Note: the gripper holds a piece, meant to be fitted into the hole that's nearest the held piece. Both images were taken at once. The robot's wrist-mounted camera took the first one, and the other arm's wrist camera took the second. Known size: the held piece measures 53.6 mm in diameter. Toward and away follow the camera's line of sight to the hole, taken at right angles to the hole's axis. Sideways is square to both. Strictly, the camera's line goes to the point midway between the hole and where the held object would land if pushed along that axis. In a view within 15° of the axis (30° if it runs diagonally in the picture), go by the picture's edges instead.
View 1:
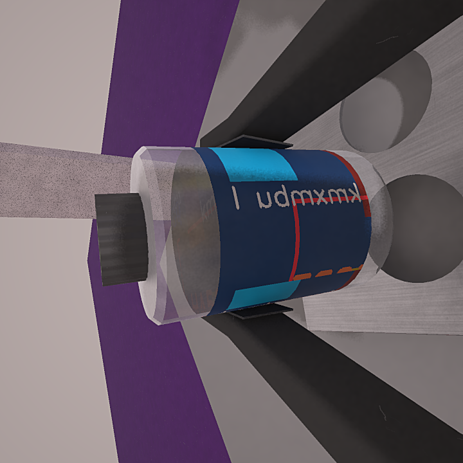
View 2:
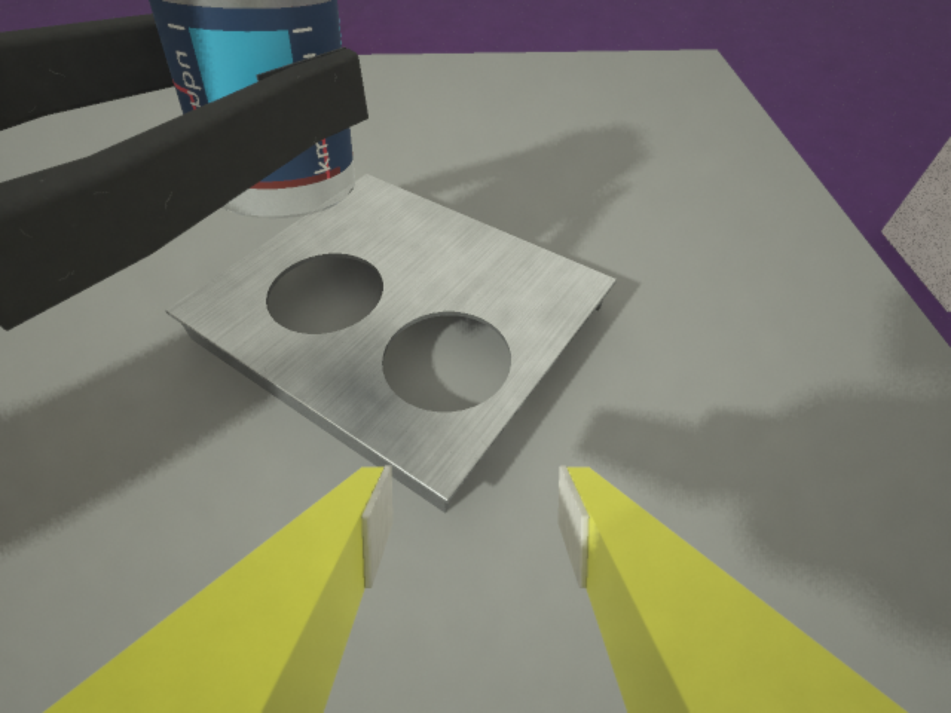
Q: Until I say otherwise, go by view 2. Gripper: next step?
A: Swing the piece's back end 7° left and 7° towards the camera, pivoting on its leading end. Move the piece 3.4 mm right and 4.7 mm away from the camera. Then slide it straight in.
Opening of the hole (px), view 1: (410, 228)
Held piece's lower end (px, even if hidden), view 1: (339, 219)
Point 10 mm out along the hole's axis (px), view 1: (398, 228)
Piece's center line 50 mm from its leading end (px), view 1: (224, 229)
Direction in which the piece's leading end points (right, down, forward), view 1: [0.92, -0.08, 0.39]
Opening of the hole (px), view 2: (325, 290)
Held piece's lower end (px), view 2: (284, 188)
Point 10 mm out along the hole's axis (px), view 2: (320, 275)
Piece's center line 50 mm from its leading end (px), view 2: (254, 37)
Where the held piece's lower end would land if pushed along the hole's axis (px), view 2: (320, 299)
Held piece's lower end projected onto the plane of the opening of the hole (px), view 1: (419, 222)
